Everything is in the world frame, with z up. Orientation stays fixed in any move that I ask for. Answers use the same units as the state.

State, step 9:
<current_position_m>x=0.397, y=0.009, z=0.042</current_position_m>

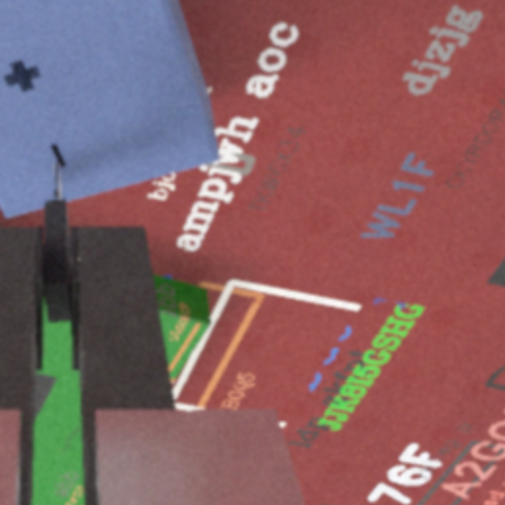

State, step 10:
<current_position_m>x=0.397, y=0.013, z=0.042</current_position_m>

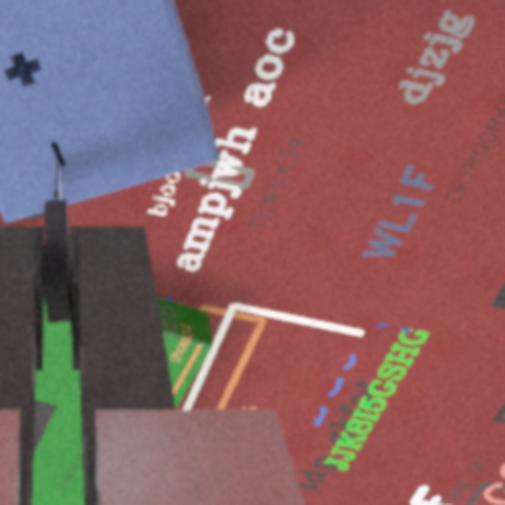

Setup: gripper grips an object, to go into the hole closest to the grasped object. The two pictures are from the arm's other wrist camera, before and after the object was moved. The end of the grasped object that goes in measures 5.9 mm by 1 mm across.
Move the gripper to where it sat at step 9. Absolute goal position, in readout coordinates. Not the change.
x=0.397, y=0.009, z=0.042
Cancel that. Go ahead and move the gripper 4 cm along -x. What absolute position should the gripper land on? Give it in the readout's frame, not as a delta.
x=0.357, y=0.013, z=0.042
